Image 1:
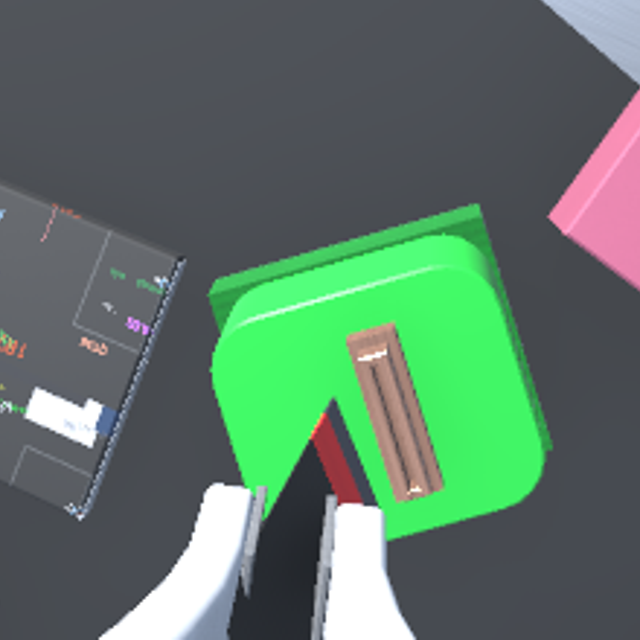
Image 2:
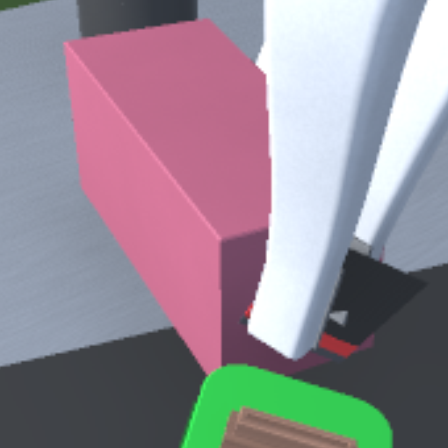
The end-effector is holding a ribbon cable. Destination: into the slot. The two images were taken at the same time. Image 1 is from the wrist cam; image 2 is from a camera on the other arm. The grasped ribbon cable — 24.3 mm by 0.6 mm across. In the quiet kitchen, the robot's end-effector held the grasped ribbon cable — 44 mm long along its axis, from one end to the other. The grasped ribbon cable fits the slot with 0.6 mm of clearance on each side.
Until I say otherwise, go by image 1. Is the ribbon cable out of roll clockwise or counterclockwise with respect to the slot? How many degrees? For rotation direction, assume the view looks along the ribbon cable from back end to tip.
counterclockwise, 1°
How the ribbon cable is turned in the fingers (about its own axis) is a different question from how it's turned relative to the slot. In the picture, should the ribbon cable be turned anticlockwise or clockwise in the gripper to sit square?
clockwise
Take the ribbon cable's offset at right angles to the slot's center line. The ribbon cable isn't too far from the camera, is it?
No, it isn't.
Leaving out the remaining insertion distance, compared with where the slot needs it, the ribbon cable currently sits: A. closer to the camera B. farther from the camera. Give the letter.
A
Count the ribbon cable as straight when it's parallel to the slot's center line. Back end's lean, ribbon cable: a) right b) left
b
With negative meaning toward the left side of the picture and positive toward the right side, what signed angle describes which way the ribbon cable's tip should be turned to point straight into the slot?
-16°
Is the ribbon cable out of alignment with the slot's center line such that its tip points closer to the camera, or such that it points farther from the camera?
closer
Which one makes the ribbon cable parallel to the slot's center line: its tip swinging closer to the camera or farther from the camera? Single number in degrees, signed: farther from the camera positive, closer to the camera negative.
16
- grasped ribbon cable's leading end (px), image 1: (358, 458)
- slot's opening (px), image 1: (394, 427)
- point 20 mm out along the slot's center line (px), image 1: (393, 480)
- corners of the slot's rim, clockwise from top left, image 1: (370, 367), (379, 364), (418, 488), (409, 490)
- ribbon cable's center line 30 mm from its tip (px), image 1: (288, 601)
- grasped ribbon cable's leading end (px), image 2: (290, 342)
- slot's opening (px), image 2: (298, 430)
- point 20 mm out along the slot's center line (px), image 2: (322, 375)
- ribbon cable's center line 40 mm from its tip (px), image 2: (362, 266)
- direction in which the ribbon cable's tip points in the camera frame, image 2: [-0.41, 0.36, 0.84]
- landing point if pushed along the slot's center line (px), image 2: (257, 427)
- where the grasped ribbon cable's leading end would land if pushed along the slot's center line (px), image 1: (364, 384)
